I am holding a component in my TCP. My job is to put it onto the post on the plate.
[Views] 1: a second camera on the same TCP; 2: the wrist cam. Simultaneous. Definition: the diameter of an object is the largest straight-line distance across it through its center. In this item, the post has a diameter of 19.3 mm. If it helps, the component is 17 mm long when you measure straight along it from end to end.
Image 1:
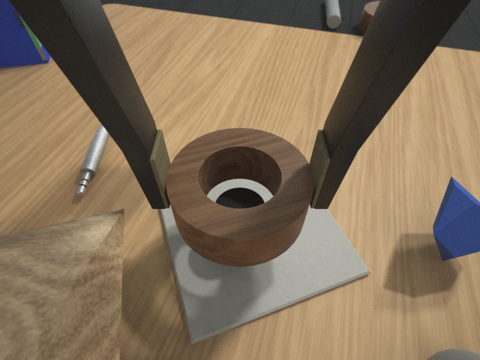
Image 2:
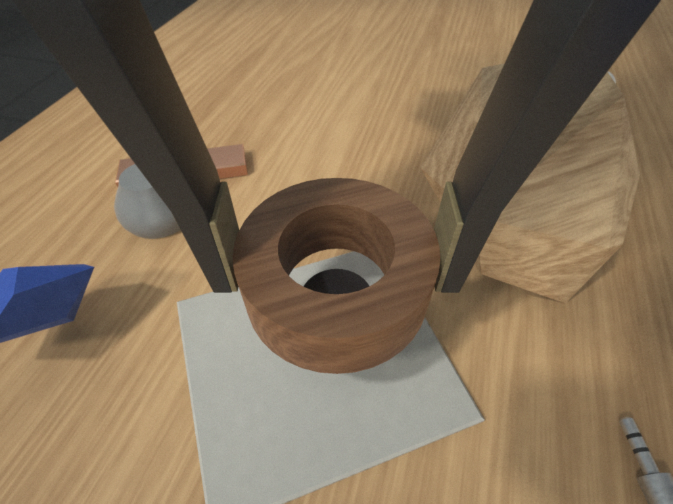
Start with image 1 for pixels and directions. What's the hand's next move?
It's lined up and straight, so guide it straight on.
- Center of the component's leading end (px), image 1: (239, 206)
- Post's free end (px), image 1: (239, 207)
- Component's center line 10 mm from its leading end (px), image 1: (239, 188)
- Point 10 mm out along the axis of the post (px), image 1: (240, 190)
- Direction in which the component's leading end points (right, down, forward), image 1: [-0.01, 0.66, 0.75]
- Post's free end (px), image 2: (336, 297)
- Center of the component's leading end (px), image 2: (336, 288)
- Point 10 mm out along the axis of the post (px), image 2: (336, 275)
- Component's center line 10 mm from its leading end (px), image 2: (336, 264)
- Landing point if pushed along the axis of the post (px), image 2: (336, 293)
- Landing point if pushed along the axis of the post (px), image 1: (239, 210)
